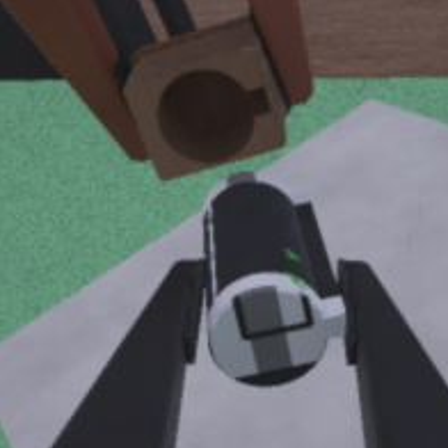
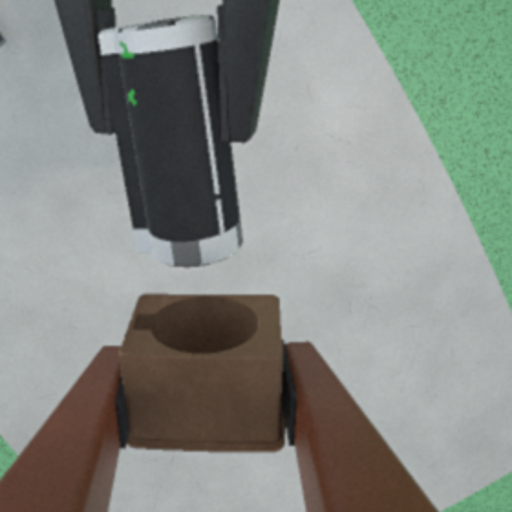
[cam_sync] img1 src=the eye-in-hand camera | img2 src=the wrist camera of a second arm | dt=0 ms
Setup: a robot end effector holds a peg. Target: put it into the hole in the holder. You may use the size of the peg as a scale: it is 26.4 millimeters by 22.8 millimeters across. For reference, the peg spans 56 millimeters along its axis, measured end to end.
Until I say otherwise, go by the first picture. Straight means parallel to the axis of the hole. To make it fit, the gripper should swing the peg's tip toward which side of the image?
Right

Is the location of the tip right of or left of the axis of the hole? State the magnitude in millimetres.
right, 13.0 mm

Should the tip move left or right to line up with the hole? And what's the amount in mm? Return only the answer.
left, 13.0 mm

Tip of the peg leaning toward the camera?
No

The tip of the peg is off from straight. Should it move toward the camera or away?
toward

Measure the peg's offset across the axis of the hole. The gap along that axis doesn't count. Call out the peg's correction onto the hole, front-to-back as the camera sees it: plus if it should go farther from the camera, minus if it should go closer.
-20.5 mm

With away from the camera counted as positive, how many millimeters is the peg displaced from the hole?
20.5 mm

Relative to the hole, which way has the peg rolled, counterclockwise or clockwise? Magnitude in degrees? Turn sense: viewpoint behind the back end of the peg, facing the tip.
clockwise, 6°

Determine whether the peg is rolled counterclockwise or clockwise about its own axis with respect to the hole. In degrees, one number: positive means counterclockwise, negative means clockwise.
-6
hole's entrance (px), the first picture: (206, 117)
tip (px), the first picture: (249, 213)
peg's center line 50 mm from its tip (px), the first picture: (266, 323)
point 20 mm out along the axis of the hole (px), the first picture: (199, 149)
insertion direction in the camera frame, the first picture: [0.01, -0.50, 0.87]
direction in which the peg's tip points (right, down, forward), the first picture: [-0.08, -0.48, 0.87]
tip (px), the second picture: (197, 247)
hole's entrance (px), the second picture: (204, 322)
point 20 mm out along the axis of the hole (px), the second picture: (200, 239)
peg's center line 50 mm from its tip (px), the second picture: (168, 46)
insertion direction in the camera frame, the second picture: [0.04, 0.95, 0.31]
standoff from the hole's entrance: 6.8 mm
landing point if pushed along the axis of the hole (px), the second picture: (199, 272)
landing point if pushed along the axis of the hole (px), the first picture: (249, 200)

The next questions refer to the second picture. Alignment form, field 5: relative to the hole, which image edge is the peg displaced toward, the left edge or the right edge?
Left edge
